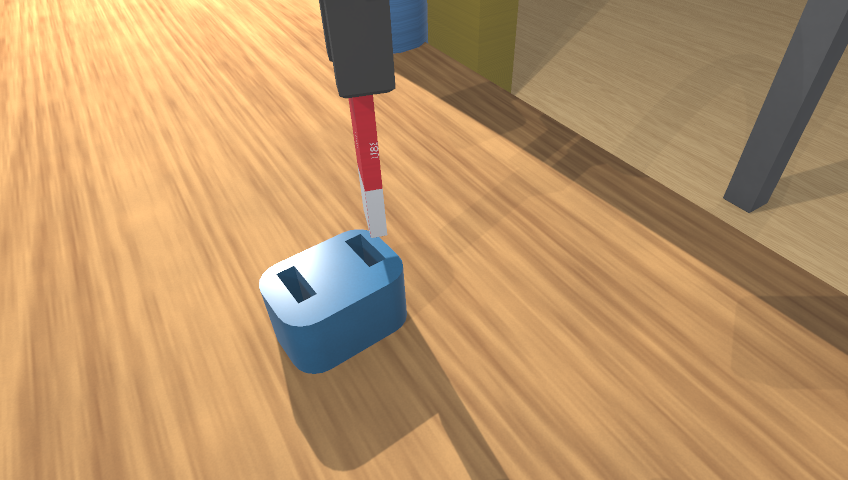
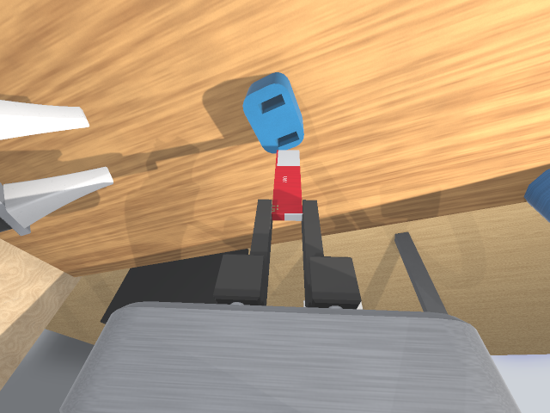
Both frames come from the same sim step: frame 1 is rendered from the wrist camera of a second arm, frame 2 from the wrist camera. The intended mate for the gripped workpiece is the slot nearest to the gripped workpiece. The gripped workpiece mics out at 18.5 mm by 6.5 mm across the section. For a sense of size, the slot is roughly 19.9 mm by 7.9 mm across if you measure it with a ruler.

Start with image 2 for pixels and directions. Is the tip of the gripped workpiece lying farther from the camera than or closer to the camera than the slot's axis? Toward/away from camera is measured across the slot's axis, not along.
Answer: Farther
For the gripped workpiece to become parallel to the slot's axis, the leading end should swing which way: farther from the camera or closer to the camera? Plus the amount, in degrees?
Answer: 0°
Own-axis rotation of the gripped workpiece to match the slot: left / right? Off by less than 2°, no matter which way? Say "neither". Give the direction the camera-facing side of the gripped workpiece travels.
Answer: Left
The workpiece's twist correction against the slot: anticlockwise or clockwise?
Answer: The twist correction is anticlockwise.
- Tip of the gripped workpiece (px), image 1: [375, 223]
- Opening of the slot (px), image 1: [364, 249]
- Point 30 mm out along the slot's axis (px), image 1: [356, 192]
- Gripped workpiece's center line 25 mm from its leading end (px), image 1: [369, 171]
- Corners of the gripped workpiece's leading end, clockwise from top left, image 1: [365, 211], [378, 209], [386, 235], [372, 238]
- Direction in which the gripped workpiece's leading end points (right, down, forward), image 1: [0.03, 0.75, 0.67]
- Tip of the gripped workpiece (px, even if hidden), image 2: [287, 153]
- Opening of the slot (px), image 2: [286, 139]
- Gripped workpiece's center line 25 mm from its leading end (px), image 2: [287, 170]
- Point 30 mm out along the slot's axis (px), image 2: [286, 158]
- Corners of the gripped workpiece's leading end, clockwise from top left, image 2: [277, 150], [298, 150], [298, 156], [277, 156]
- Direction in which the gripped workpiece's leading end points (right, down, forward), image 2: [0.05, -0.70, 0.71]
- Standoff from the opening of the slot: 12.5 mm
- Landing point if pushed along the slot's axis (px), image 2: [287, 145]
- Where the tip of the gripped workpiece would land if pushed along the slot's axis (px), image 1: [378, 245]
